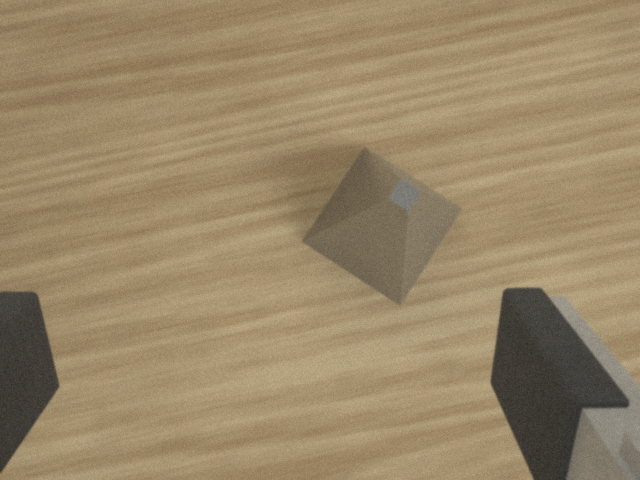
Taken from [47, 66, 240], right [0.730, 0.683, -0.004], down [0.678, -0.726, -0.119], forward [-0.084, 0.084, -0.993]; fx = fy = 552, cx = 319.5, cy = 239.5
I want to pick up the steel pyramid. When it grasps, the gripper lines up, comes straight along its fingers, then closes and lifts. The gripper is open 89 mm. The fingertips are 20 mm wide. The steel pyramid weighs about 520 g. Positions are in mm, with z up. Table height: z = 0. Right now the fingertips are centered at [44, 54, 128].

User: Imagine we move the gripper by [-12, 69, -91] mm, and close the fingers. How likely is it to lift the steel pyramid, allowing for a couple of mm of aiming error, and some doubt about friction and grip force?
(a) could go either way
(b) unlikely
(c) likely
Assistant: a
